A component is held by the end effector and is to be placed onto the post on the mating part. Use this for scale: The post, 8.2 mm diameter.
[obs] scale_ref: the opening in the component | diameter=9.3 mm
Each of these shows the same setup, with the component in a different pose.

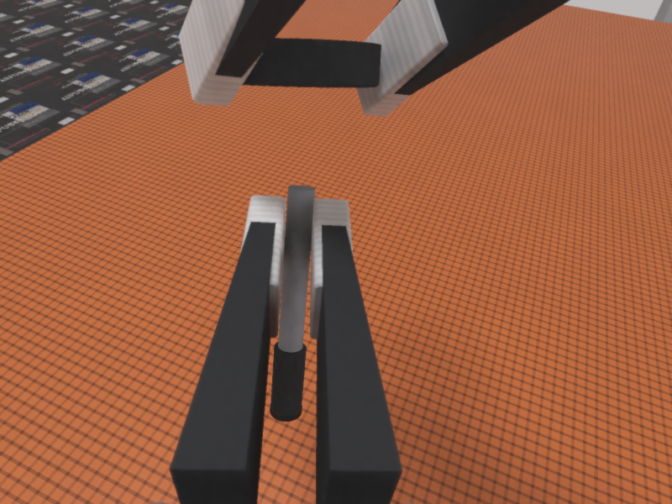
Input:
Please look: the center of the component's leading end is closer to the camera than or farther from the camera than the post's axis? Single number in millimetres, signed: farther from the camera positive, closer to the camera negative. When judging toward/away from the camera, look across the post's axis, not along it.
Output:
3.4

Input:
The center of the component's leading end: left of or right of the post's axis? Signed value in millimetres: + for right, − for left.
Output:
-2.1
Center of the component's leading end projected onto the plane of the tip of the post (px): (295, 185)

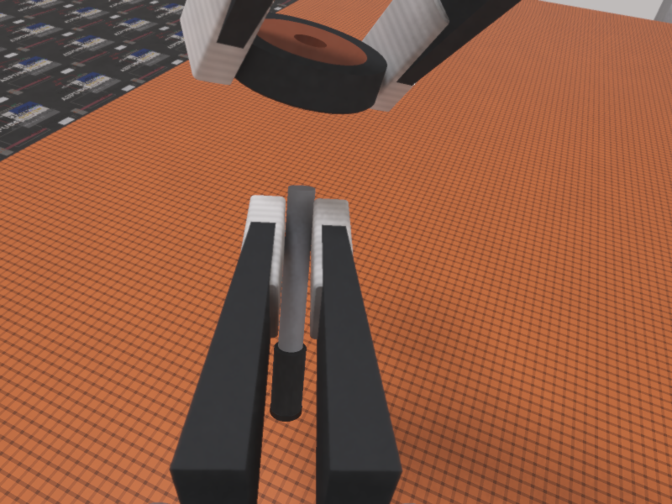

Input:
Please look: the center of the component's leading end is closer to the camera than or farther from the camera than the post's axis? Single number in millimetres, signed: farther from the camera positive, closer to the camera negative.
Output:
3.9

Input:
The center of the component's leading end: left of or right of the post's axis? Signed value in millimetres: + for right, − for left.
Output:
-2.3
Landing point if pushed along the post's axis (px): (294, 184)

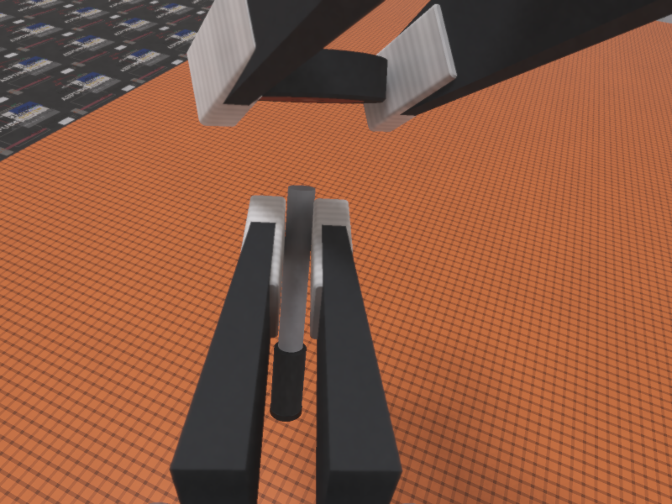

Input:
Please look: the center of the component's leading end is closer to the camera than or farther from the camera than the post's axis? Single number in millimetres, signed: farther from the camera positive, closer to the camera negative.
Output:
1.4

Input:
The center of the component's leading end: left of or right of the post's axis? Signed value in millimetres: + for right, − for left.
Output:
-0.1
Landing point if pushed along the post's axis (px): (301, 186)

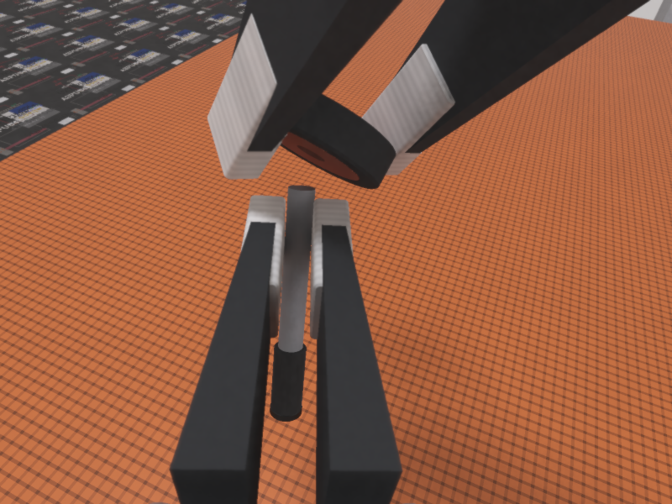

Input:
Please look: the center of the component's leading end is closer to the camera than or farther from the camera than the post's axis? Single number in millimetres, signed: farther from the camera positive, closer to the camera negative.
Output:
-0.3

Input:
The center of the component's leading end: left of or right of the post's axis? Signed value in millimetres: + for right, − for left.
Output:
1.9
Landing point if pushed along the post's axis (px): (308, 188)

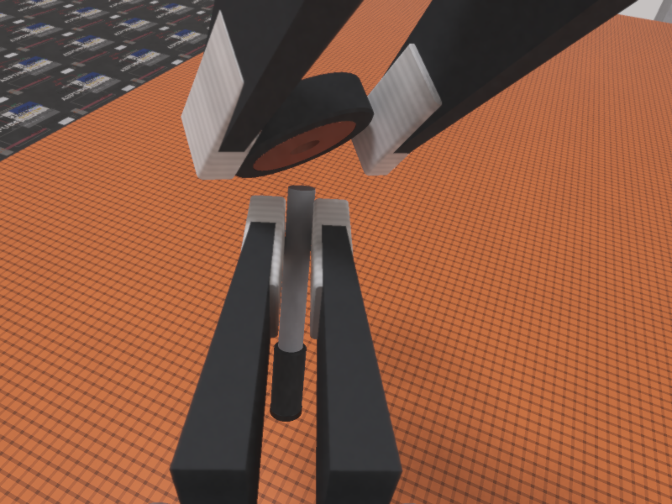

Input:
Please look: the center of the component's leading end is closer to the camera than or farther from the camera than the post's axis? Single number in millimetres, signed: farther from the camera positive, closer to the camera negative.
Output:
-0.1

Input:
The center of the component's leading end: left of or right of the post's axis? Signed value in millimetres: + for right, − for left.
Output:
0.0
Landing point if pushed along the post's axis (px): (302, 187)

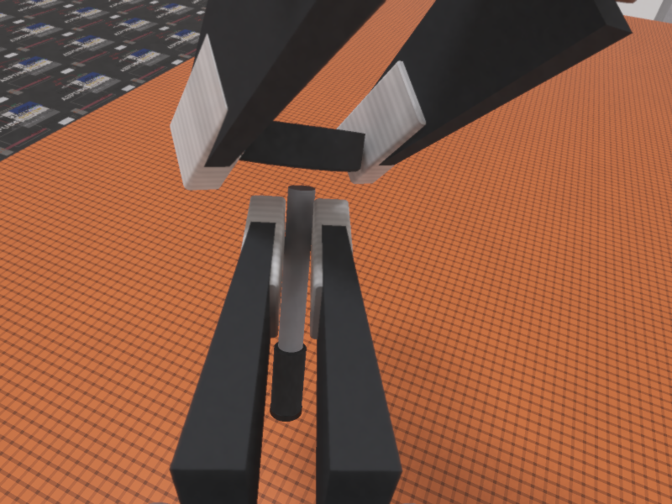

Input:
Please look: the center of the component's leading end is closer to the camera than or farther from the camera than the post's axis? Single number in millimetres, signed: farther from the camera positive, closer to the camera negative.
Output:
2.2

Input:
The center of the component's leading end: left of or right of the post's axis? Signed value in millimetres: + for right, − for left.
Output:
-5.0
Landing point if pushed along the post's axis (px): (285, 185)

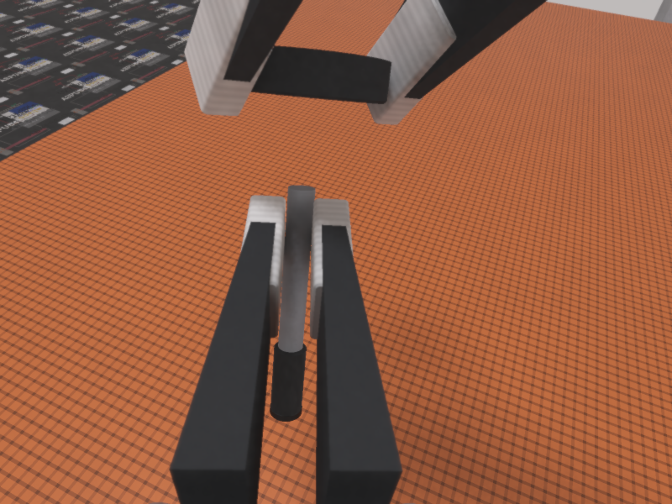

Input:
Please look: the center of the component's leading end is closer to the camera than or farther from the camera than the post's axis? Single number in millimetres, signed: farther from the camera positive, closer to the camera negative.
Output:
0.0

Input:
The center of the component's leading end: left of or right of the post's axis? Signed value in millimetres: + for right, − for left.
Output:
0.0
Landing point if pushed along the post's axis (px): (301, 187)

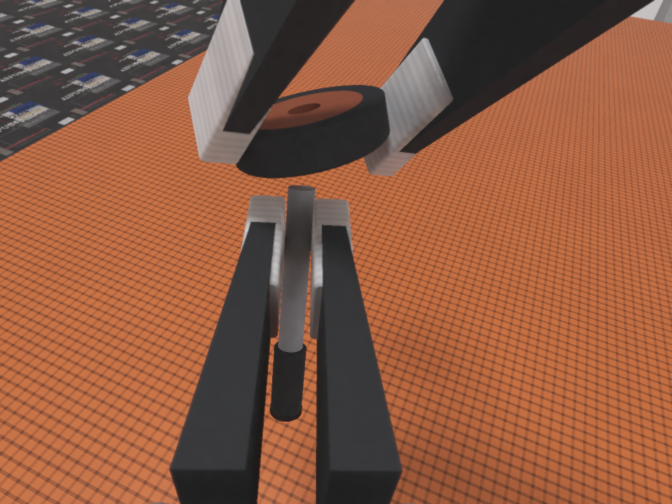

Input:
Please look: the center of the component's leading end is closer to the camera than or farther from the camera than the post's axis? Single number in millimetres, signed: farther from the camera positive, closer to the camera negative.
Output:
-3.6

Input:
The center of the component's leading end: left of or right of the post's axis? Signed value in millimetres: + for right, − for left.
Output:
2.3
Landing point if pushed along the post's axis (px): (309, 190)
